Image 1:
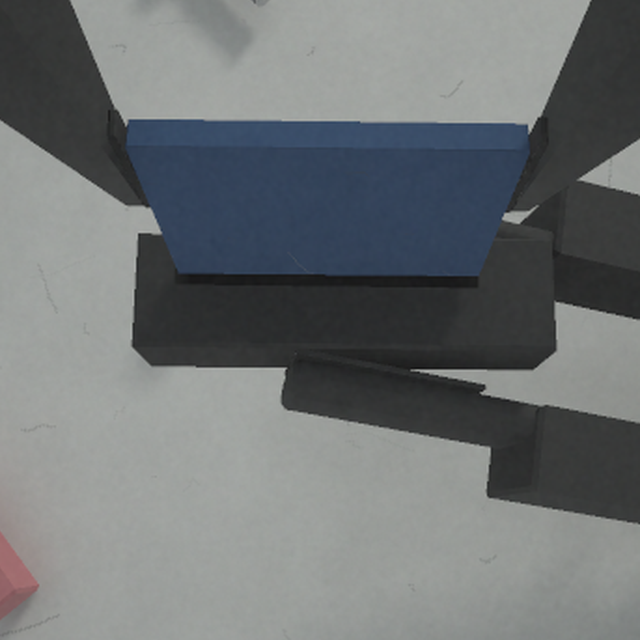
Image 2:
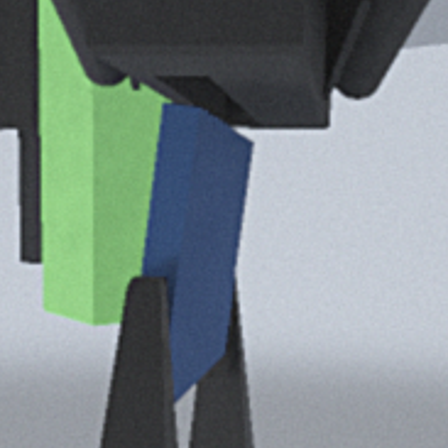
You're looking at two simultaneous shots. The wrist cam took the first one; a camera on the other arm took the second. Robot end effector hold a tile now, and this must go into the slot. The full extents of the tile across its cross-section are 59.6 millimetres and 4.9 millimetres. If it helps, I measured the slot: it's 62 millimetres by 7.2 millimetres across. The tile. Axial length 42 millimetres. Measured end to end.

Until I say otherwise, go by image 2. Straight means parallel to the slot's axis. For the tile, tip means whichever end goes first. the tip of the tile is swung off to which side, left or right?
right
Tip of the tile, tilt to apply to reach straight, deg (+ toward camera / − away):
-1.5°
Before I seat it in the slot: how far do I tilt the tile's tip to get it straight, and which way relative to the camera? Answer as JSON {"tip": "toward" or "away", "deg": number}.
{"tip": "away", "deg": 1.5}
